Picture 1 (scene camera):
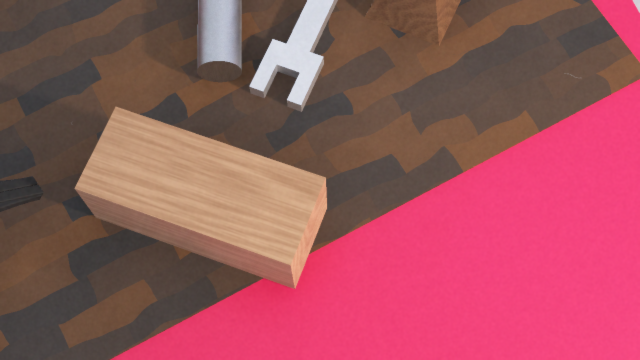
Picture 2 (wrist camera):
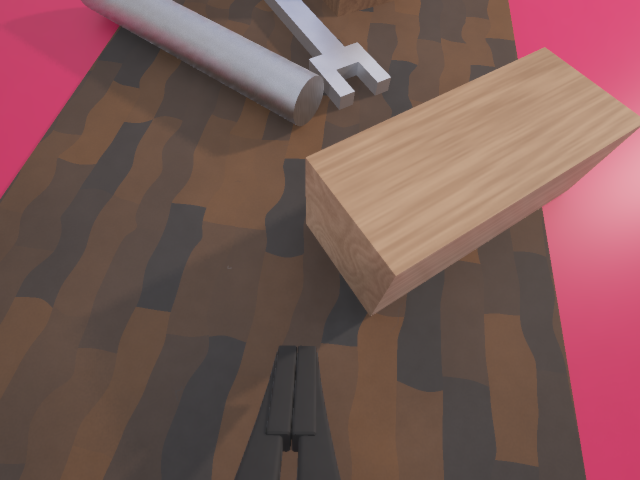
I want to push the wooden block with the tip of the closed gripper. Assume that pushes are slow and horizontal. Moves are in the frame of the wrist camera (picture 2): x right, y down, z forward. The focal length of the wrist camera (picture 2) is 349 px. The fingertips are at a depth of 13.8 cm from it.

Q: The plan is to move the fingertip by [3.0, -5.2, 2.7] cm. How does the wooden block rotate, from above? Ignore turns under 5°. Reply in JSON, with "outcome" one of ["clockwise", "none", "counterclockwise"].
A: {"outcome": "clockwise"}
